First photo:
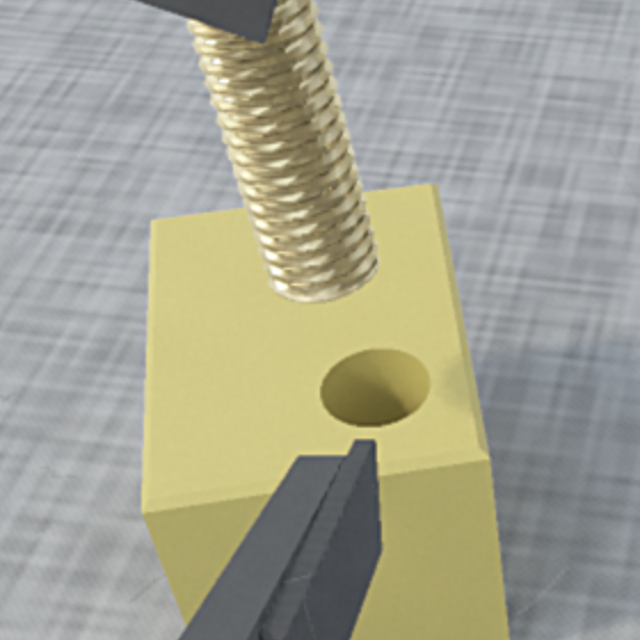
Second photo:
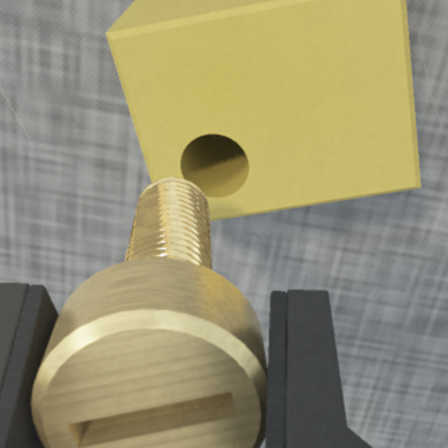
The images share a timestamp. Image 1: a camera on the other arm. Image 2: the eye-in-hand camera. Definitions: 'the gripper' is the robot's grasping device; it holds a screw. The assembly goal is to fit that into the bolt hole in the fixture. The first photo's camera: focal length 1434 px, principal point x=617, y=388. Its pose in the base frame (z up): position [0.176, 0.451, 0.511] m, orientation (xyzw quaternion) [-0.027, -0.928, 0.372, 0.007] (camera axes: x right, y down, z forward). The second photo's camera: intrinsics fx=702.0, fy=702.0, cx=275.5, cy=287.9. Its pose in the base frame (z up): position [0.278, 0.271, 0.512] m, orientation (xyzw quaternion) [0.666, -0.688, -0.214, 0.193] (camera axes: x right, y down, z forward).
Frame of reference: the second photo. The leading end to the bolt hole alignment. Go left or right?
Right
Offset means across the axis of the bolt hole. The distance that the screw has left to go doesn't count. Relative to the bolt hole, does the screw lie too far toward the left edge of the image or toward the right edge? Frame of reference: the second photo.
It lies too far toward the left edge.
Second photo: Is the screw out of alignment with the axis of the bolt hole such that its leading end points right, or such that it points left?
Left
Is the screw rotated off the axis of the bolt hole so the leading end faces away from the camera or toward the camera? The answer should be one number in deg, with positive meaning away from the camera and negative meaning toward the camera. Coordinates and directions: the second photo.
7
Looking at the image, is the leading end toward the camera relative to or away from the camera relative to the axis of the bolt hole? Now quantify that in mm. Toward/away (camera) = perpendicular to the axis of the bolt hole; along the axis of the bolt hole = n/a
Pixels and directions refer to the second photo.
Toward, 0.7 mm
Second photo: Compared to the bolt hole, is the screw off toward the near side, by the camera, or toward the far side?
Toward the near side, 0.7 mm.
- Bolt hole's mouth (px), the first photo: x=375, y=386
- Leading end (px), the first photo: x=325, y=272
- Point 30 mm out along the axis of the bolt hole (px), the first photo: x=348, y=241
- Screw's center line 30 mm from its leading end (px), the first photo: x=270, y=79
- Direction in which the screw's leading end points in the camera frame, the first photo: [0.10, 0.76, 0.64]
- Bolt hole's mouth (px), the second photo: x=214, y=166
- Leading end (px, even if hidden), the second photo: x=173, y=210
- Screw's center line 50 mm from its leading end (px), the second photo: x=161, y=332
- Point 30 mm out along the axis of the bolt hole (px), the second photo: x=201, y=223
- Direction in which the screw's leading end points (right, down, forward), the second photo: [-0.09, -0.47, 0.88]
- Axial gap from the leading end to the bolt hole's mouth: 29.4 mm
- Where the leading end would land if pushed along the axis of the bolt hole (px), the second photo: x=190, y=156
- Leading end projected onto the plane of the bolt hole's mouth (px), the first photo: x=354, y=415
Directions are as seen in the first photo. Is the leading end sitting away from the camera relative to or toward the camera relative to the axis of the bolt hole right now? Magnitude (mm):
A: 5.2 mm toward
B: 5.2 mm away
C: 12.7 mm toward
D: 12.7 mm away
A
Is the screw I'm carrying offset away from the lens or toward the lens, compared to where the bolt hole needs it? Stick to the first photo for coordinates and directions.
It's offset toward the lens.
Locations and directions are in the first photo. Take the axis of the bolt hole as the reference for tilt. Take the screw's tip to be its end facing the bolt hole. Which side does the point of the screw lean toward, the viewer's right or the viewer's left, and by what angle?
The viewer's right, 4°
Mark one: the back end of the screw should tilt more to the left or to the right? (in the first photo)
right
